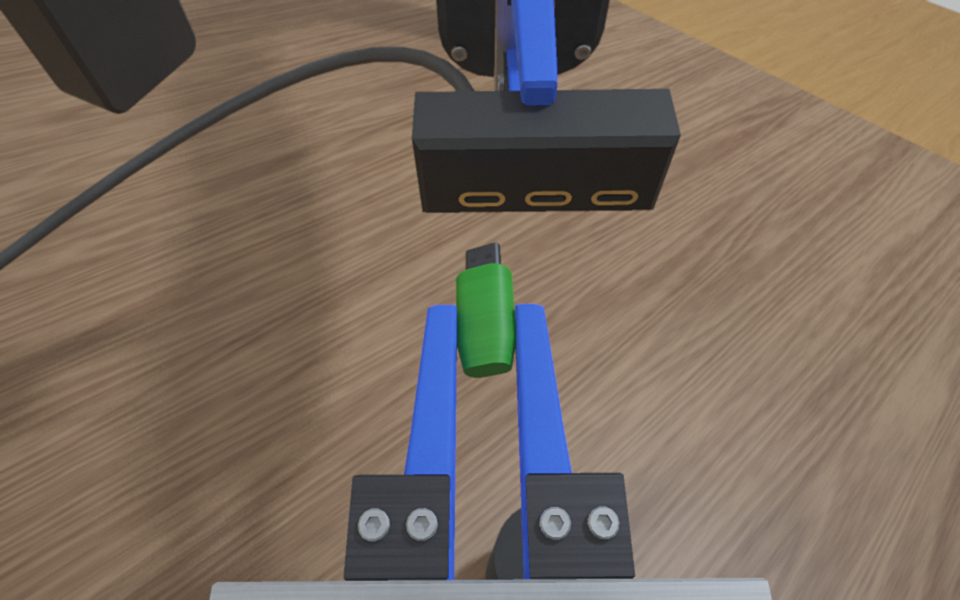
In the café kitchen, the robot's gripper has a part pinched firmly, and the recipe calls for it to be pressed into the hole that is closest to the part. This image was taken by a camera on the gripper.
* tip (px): [482, 248]
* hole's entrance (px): [481, 199]
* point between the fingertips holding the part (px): [485, 311]
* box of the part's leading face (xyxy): [465, 241, 500, 254]
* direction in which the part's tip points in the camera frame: [-0.03, -0.87, 0.49]
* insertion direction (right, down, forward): [-0.01, -0.86, 0.51]
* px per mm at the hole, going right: 4.3
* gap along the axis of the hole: 13.0 mm
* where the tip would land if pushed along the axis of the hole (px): [482, 203]
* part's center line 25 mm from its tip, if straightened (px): [483, 348]
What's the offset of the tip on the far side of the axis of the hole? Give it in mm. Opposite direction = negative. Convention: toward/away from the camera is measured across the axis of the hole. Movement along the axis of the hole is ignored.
1.5
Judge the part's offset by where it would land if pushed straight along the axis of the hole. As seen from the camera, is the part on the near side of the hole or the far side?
far
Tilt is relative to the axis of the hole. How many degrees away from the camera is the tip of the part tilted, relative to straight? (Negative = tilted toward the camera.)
-2°
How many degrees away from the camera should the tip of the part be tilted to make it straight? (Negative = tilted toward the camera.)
2°
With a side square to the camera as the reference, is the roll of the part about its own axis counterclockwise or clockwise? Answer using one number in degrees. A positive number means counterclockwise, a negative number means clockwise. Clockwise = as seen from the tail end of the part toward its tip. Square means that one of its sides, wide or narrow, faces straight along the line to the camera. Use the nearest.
22
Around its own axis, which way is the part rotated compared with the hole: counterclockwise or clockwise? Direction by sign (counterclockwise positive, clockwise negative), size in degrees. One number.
23
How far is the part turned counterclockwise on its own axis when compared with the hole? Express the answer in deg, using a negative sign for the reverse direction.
23
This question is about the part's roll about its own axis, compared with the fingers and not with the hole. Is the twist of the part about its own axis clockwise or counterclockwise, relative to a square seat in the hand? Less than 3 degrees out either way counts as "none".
counterclockwise
